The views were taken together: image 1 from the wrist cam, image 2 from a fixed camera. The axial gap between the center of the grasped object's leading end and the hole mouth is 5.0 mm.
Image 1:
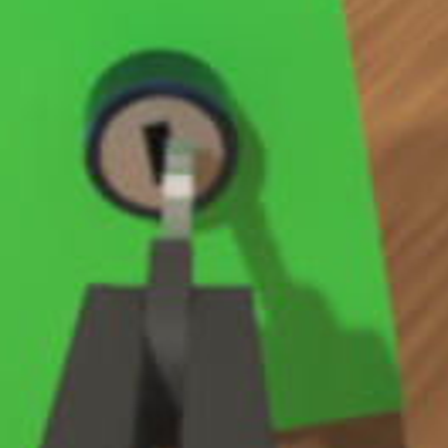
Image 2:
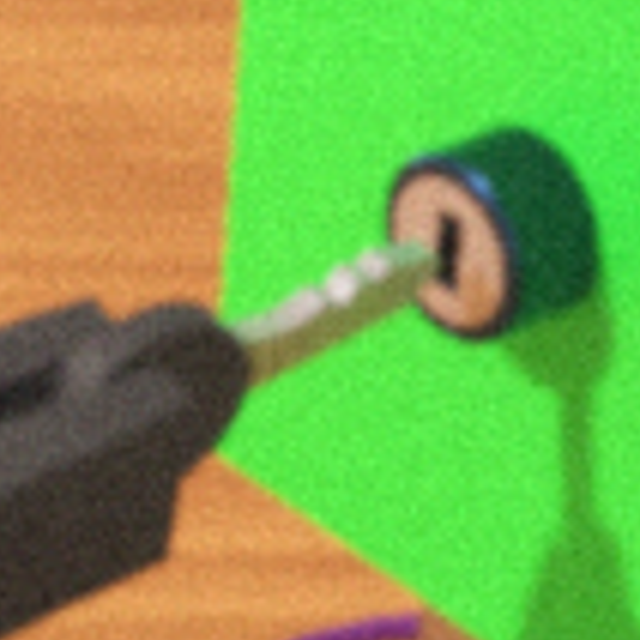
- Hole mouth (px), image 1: (161, 153)
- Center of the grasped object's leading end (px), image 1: (181, 146)
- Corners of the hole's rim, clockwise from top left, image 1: (140, 124), (169, 119), (182, 181), (154, 186)
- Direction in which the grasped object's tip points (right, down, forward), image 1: [0.03, -0.60, 0.80]
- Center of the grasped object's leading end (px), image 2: (426, 255)
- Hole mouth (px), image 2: (448, 251)
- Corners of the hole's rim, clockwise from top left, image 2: (439, 205), (464, 221), (457, 297), (432, 281)
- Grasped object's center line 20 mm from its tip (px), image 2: (230, 359)
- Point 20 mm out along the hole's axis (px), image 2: (269, 323)
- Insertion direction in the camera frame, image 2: [0.83, -0.28, 0.47]
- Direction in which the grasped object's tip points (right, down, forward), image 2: [0.86, -0.43, 0.27]
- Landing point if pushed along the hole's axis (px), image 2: (471, 237)
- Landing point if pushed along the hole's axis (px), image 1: (179, 127)
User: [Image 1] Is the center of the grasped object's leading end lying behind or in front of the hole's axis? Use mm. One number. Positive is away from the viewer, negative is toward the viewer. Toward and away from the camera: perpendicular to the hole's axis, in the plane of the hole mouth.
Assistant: -3.0
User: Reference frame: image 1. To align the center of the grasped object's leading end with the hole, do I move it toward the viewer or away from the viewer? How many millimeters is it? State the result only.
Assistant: Away, 3.0 mm
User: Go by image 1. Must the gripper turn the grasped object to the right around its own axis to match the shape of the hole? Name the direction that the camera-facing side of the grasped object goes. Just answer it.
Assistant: No
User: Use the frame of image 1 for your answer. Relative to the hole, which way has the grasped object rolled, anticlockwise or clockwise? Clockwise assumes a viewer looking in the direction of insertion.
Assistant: Clockwise
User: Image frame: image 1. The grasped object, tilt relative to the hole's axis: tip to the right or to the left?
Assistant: Right
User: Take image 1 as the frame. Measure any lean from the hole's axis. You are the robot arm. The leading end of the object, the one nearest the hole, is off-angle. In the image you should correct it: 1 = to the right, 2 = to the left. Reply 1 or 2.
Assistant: 2
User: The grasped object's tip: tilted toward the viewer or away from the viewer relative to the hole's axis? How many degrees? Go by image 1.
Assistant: Toward, 14°
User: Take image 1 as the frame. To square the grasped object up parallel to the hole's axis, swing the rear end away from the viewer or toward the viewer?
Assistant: Toward
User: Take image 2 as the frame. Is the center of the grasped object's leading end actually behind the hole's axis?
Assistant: No
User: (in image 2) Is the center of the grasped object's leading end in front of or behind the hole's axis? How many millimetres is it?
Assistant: In front, 3.7 mm
